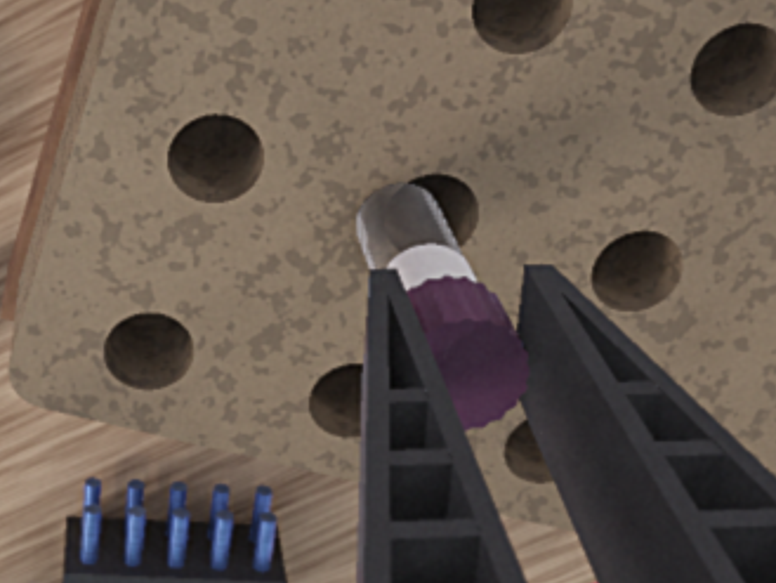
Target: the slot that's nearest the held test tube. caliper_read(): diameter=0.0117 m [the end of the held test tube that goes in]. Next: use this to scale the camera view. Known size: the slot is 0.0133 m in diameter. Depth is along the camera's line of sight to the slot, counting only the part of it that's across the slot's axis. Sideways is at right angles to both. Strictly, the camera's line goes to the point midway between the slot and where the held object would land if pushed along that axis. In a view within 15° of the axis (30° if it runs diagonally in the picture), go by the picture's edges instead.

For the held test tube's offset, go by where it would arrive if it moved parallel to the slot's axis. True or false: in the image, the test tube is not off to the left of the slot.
False

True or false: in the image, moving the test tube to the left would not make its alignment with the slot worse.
False

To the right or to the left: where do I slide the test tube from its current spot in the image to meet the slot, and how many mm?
To the right, 4.5 mm

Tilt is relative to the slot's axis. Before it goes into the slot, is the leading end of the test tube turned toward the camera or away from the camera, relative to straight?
away

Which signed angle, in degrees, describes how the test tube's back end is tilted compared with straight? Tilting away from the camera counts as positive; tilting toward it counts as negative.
-2°
